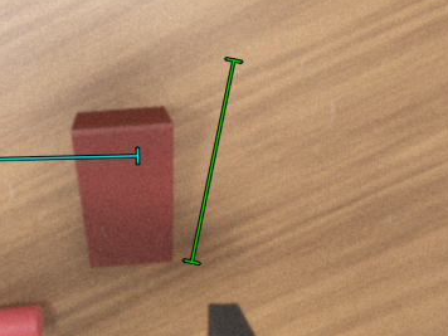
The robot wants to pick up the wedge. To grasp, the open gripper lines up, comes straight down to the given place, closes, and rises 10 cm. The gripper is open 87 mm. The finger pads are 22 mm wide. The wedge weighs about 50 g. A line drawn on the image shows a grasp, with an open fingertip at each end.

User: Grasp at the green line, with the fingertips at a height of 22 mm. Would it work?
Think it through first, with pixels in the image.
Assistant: Open fingertips: [191, 262] and [233, 60]
Way in: clear.
Between the pads: nothing. They close 3 mm to the side of it.
Answer: No
